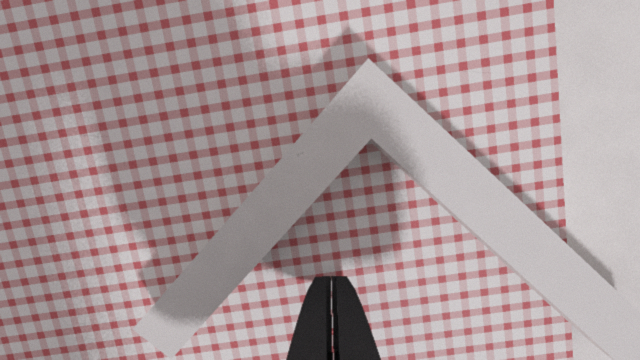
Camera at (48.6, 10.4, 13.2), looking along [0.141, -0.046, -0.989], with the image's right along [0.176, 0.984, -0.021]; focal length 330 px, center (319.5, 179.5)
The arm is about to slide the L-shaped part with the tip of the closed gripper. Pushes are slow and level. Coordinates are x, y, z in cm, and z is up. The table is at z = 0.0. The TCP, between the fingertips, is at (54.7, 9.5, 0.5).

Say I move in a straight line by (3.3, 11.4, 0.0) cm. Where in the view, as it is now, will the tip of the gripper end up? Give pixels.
(621, 314)

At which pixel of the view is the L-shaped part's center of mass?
(388, 224)

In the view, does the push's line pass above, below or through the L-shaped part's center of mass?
Below it

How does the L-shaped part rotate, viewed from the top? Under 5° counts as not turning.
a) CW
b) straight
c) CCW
c

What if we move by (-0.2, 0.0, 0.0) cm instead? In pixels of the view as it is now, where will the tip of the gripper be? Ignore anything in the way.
(330, 278)

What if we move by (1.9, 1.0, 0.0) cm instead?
(361, 320)
